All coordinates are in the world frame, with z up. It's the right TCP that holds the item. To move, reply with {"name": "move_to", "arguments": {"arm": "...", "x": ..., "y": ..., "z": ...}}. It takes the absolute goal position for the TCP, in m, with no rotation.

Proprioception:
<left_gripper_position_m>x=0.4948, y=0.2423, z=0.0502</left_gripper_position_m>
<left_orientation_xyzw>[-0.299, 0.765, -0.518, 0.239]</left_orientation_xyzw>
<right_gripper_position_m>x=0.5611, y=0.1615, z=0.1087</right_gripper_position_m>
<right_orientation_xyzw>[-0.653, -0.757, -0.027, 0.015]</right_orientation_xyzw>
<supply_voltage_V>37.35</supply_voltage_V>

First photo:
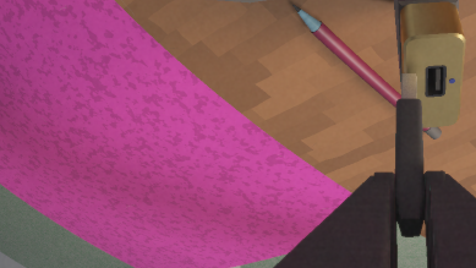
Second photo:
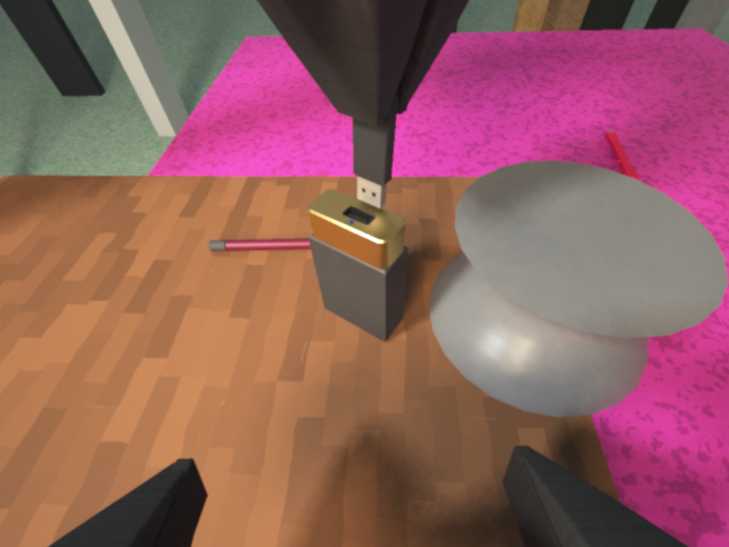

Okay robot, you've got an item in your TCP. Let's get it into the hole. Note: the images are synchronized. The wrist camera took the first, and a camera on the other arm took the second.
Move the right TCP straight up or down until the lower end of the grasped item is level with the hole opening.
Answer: {"name": "move_to", "arguments": {"arm": "right", "x": 0.5611, "y": 0.1615, "z": 0.1066}}
